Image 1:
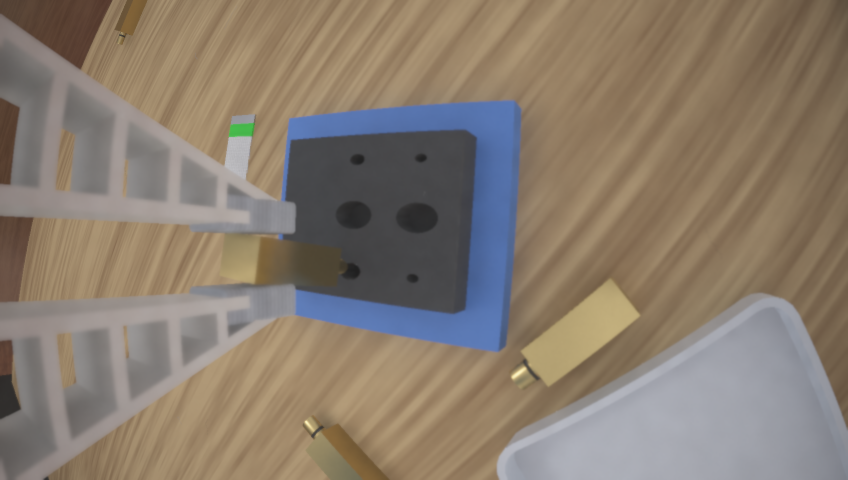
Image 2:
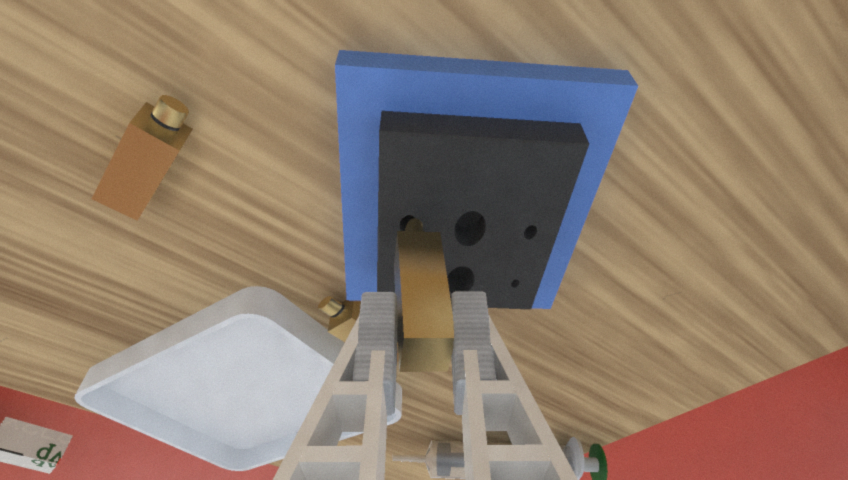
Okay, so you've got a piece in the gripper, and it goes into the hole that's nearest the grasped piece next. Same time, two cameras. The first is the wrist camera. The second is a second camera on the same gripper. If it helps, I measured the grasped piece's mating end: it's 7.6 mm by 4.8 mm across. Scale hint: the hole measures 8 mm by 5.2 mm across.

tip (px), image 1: (338, 265)
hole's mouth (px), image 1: (349, 270)
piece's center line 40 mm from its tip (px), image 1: (241, 257)
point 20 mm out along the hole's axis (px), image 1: (308, 273)
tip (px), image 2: (414, 227)
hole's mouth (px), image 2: (408, 226)
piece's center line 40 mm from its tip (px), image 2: (426, 351)
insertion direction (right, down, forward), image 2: [0.00, -0.69, 0.72]
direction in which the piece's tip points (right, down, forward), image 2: [-0.08, -0.69, 0.72]
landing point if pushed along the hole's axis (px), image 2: (414, 220)
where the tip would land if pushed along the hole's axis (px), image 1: (344, 265)
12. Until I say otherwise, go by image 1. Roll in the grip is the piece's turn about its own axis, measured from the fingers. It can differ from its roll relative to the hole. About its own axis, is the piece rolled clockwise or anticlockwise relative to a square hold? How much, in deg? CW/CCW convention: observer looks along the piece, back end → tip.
clockwise, 6.6°
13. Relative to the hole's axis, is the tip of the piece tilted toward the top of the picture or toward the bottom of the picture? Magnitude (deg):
down, 4.3°
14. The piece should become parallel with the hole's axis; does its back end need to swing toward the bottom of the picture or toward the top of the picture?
down
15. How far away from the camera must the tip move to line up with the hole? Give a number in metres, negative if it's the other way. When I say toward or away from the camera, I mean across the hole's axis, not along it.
-0.0020
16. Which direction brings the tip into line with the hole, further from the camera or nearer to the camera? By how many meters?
nearer, 0.0020 m
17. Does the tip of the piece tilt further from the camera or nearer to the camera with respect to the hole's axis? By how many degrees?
further, 0.8°
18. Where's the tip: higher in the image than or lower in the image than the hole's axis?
higher
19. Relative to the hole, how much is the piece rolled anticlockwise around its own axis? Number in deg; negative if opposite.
-2.1
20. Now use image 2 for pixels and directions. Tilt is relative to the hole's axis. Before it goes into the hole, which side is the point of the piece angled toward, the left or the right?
It's angled toward the left.
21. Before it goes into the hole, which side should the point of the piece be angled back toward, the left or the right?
It should be angled back toward the right.
